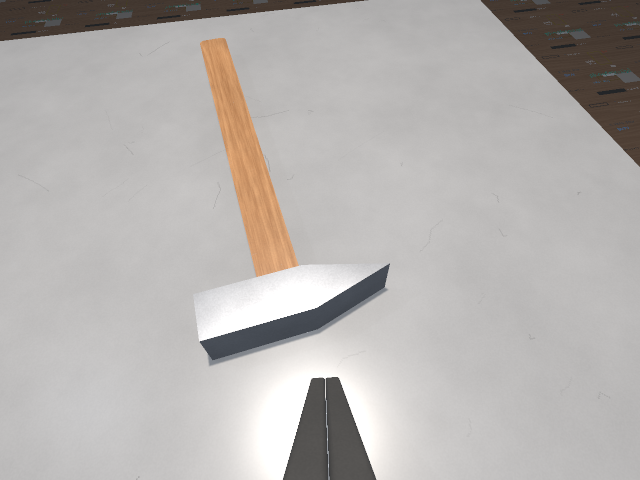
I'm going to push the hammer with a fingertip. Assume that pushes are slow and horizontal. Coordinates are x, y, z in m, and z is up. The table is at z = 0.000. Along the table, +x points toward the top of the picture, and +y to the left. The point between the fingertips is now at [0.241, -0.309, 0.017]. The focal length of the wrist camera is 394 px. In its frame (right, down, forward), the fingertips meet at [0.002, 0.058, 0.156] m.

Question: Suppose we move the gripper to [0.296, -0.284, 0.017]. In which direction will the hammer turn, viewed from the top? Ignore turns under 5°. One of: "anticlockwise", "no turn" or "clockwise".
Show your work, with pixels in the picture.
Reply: The push goes from [325, 386] to [271, 268].
In the picture, it goes mostly up.
The center of mass is at [272, 273]. Projected to the push's height, it's at [270, 267].
The push's line passes through the center of mass.
Pushing up, through the center of mass, slides it with almost no turn.
Answer: no turn

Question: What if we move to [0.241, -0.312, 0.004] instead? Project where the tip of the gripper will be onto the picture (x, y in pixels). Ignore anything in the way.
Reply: [332, 394]
